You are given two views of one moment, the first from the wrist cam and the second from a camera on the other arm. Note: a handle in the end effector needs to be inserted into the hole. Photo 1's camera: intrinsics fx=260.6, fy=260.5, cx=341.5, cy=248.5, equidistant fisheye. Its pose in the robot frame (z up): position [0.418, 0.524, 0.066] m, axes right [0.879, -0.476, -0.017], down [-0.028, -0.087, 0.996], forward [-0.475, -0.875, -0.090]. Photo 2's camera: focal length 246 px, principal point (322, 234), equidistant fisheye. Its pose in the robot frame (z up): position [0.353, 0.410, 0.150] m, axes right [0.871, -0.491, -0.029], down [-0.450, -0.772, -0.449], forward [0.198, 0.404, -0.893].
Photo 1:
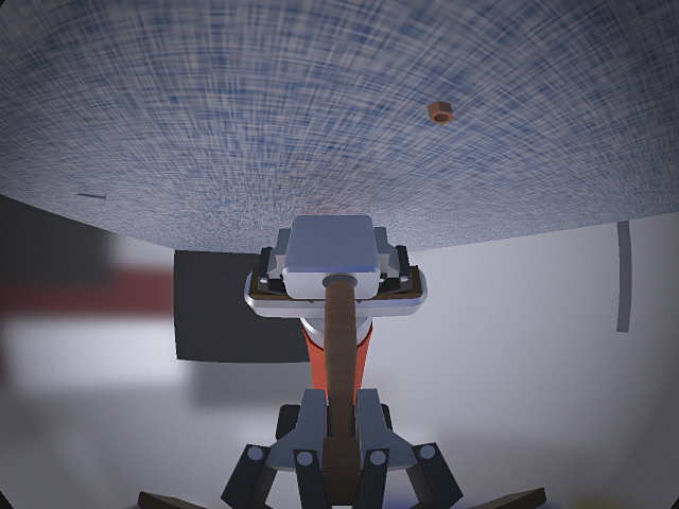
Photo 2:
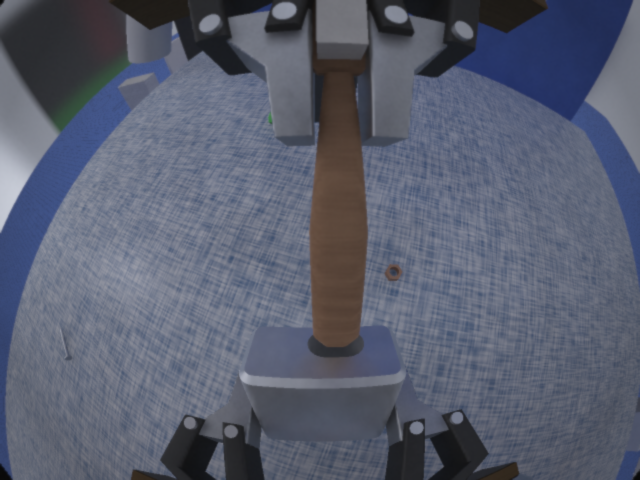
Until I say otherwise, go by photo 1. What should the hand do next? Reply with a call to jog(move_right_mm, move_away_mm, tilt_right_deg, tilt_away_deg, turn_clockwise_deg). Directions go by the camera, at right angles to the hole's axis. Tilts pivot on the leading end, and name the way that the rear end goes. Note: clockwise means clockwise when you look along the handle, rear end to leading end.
jog(0.0, 0.0, 0, 0, 0)
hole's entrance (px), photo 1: (339, 282)
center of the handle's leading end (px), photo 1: (339, 284)
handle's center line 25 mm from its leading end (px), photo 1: (340, 328)
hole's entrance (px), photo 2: (335, 343)
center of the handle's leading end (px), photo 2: (336, 341)
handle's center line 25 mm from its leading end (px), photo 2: (338, 271)
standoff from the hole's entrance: 1 mm
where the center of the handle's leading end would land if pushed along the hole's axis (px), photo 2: (335, 343)
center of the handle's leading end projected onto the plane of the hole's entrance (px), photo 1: (339, 282)
